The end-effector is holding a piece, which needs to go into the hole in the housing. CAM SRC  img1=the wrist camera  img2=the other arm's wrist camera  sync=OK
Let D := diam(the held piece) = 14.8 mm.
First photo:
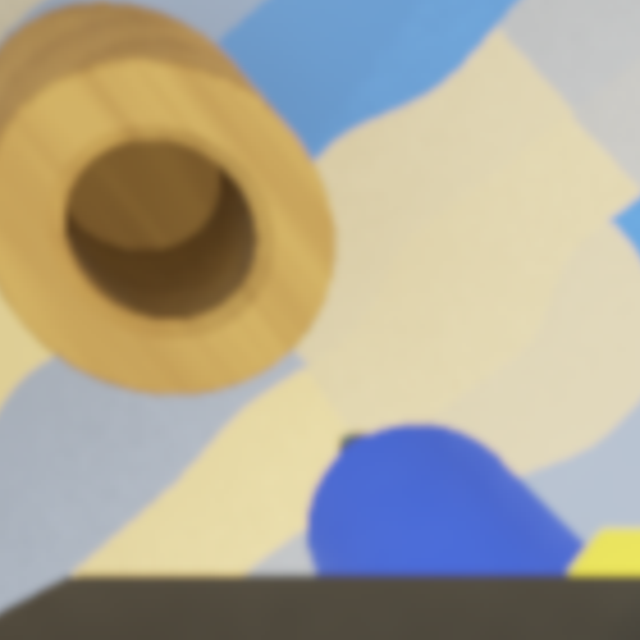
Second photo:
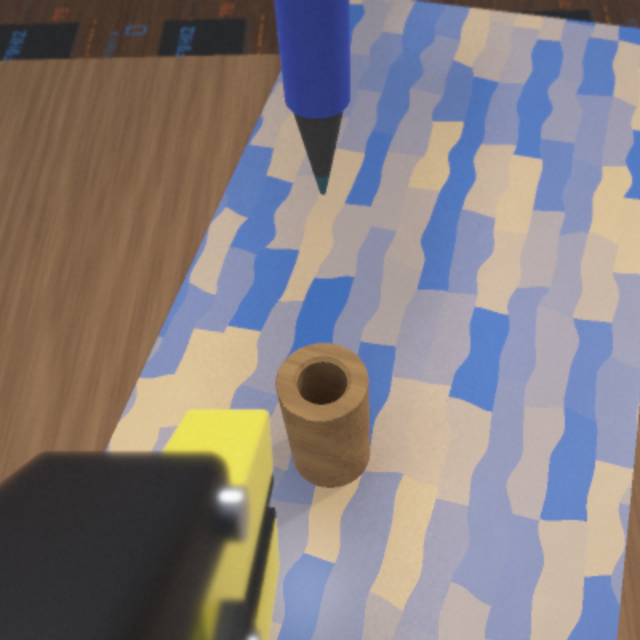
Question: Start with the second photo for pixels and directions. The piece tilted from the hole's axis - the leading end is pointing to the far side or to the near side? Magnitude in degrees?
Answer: 2° to the near side
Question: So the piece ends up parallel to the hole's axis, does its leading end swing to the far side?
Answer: yes
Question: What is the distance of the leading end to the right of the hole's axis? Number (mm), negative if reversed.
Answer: +6.5
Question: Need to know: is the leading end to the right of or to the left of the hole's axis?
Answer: right
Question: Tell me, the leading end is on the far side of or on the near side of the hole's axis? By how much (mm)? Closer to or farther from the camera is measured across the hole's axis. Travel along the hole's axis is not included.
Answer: 2.7 mm to the far side
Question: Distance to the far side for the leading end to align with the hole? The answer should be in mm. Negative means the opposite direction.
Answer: -2.7
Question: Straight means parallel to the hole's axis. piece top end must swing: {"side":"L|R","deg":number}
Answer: {"side":"L","deg":2}
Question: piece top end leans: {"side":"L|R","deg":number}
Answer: {"side":"R","deg":2}
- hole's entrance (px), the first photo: [163, 234]
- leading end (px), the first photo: [349, 441]
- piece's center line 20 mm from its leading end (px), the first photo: [403, 509]
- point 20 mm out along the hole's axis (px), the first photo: [180, 272]
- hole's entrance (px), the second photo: [321, 380]
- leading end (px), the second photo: [323, 192]
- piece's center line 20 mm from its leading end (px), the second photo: [318, 119]
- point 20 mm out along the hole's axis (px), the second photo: [317, 346]
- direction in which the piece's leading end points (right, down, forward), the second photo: [0.00, 0.46, 0.89]
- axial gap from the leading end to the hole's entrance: 80.1 mm
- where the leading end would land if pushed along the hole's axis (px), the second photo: [339, 372]
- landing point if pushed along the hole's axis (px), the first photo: [237, 242]
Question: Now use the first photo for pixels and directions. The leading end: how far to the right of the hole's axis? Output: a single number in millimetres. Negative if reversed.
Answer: +6.9
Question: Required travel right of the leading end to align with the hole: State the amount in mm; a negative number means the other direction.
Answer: -6.9
